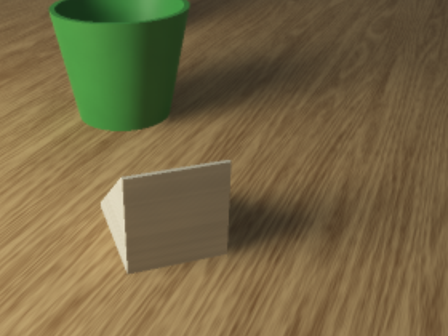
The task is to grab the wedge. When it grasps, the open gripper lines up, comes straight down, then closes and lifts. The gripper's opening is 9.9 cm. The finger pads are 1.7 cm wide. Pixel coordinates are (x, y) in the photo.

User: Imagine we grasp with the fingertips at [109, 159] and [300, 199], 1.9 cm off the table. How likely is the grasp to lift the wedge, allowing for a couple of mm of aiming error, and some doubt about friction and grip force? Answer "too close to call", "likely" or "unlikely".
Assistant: unlikely
